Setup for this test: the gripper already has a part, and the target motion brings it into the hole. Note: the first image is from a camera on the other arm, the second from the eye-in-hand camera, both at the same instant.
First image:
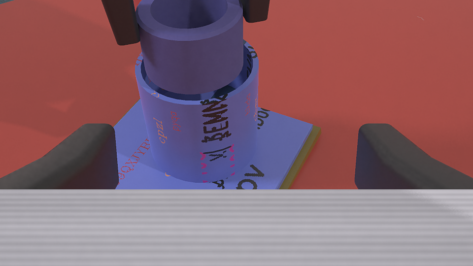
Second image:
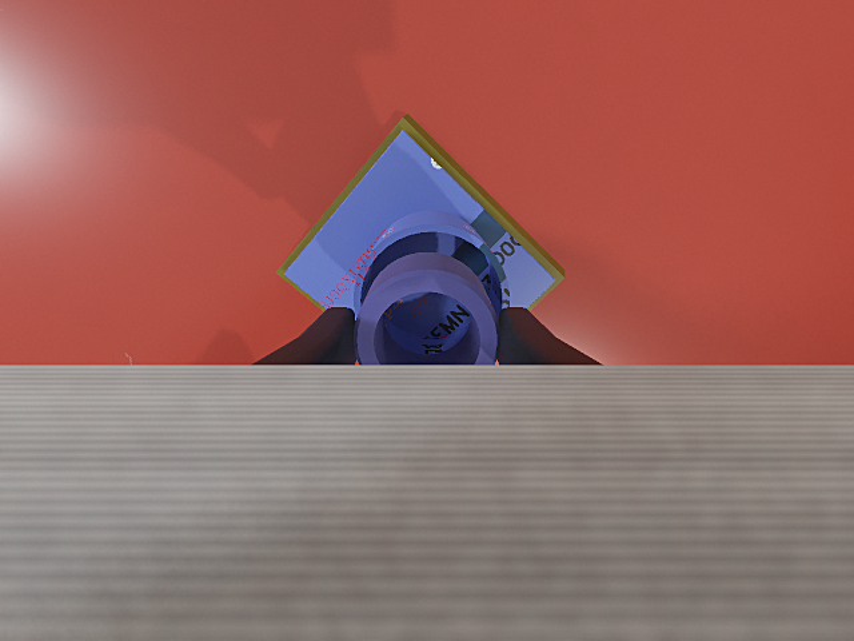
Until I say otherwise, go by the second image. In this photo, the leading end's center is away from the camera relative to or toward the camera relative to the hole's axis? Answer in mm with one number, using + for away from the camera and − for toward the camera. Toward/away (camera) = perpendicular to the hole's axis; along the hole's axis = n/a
2.1

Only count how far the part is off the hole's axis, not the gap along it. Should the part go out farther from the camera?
No

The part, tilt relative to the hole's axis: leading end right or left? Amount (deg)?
0 degrees

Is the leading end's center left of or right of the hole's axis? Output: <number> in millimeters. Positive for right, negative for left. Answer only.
-1.3

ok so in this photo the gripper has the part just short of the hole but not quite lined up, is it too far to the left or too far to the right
too far to the left

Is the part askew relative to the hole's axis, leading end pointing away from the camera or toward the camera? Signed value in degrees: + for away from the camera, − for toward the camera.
0
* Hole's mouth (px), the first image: (197, 63)
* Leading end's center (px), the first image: (194, 61)
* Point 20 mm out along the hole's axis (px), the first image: (192, 14)
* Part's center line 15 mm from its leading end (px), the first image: (190, 25)
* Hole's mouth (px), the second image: (431, 303)
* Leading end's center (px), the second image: (427, 313)
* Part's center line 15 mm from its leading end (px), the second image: (427, 332)
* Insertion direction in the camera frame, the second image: [0.00, -0.33, 0.95]
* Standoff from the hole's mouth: 2.5 mm
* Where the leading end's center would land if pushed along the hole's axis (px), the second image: (427, 310)
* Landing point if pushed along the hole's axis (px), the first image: (194, 67)

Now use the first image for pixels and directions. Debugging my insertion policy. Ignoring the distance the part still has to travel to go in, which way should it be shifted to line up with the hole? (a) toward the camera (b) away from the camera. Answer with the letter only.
b

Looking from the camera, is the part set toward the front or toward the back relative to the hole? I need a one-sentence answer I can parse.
It is set toward the front.
